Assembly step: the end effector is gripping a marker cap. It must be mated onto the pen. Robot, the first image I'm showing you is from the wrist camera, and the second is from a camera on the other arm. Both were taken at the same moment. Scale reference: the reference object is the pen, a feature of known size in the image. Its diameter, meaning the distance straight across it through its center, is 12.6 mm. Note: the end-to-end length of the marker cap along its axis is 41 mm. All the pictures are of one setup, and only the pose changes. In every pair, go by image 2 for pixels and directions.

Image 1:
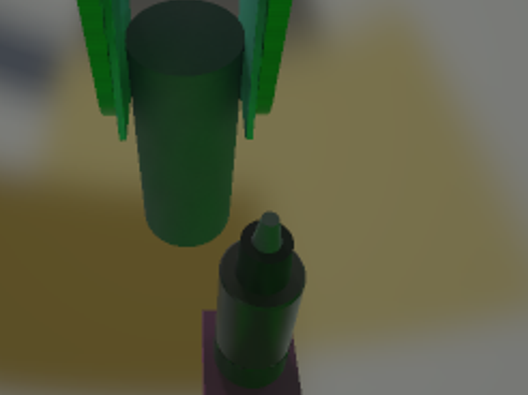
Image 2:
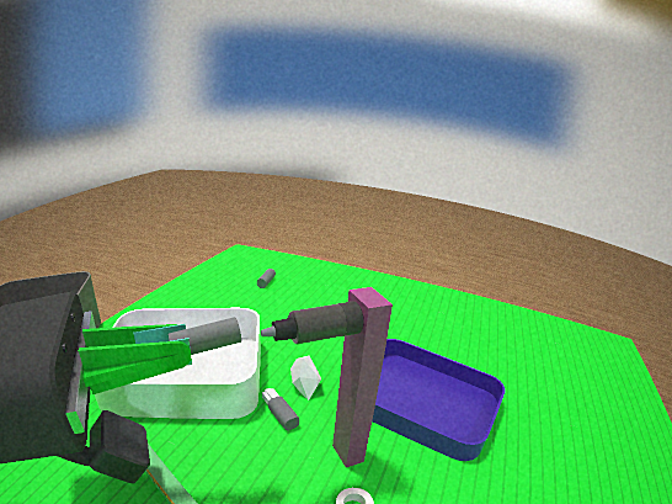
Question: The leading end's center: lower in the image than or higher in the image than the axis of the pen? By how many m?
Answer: 0.005 m higher

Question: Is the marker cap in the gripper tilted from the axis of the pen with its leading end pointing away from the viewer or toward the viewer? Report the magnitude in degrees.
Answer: 3° toward

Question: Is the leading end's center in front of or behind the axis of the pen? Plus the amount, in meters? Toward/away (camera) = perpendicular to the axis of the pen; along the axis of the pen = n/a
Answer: 0.017 m behind

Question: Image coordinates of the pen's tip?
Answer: [261, 333]

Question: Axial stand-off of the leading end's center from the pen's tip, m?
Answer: 0.010 m

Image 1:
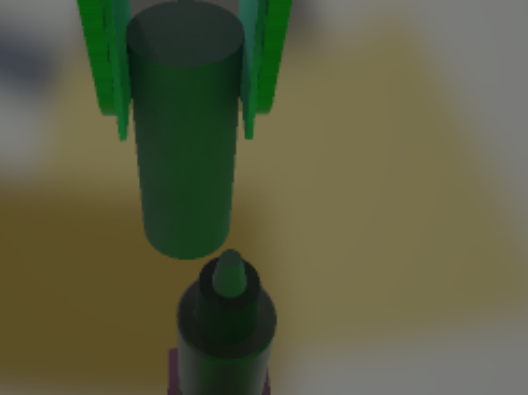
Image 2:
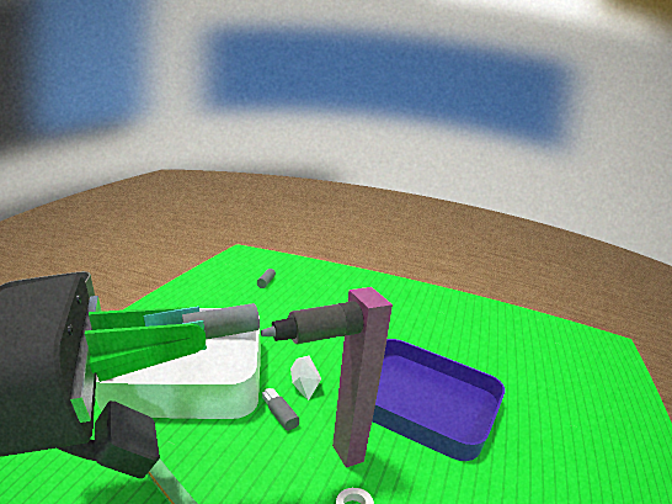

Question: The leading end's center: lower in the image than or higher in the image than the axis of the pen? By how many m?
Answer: 0.010 m higher

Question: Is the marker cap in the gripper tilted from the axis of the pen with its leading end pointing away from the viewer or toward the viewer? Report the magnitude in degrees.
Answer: 0°

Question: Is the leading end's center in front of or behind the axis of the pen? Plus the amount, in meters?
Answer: 0.003 m behind

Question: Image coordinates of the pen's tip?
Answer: [261, 333]

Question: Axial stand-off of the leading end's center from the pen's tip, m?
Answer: 0.001 m

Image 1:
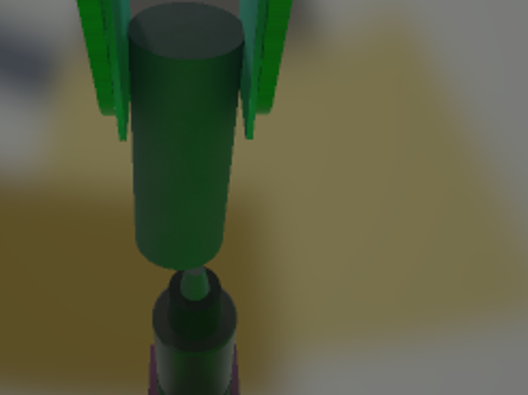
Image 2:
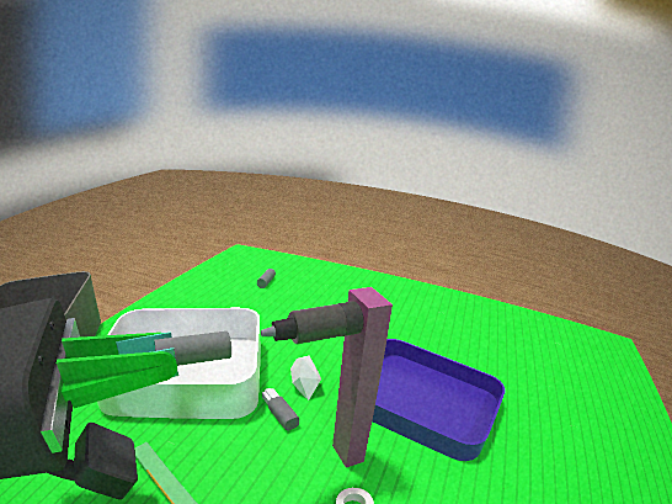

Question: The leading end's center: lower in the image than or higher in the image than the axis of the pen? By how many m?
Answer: 0.003 m lower

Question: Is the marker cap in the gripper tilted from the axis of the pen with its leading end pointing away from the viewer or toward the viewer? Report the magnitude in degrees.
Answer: 5° away

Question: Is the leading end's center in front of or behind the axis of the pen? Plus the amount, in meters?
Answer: 0.005 m behind

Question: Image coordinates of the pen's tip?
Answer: [261, 333]

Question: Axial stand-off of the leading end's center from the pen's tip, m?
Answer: 0.019 m

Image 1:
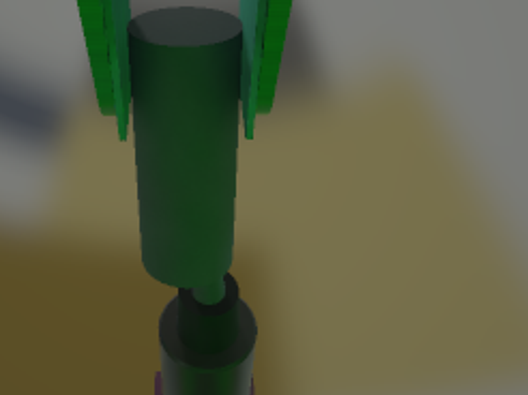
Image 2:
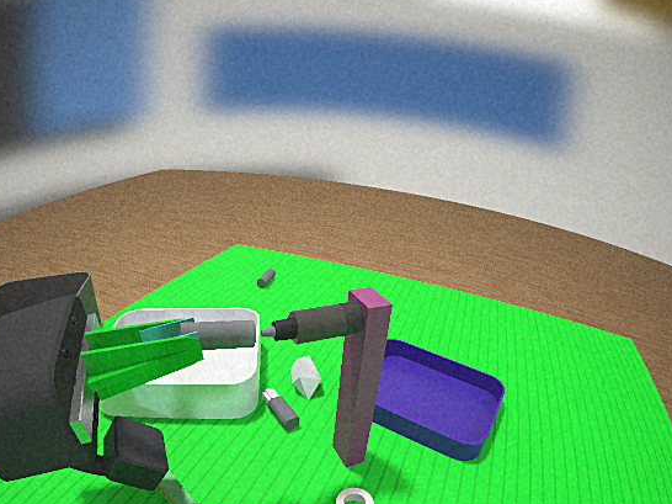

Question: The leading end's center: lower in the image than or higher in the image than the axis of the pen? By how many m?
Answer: 0.001 m higher

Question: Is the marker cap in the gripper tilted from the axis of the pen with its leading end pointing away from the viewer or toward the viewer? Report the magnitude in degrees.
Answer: 4° away

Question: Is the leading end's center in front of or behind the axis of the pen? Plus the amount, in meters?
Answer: 0.004 m behind

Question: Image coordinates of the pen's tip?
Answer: [261, 333]

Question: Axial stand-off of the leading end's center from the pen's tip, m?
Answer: 0.004 m

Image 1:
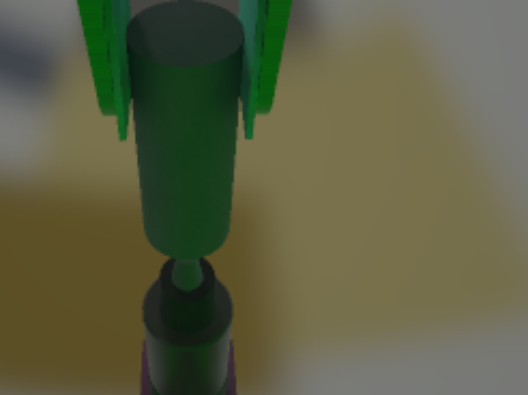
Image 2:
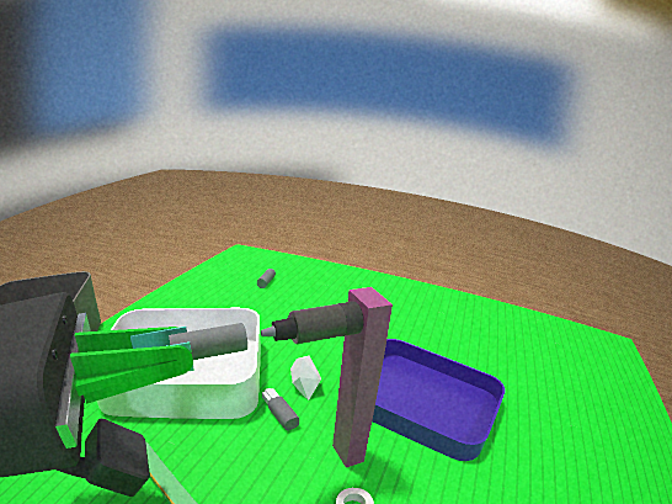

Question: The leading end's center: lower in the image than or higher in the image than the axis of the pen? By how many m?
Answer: 0.000 m

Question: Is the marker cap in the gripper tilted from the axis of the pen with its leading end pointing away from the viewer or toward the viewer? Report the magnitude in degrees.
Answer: 0°

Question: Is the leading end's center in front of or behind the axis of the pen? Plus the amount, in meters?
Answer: 0.000 m

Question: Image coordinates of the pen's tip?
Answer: [261, 333]

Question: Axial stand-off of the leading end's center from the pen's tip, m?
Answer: 0.010 m
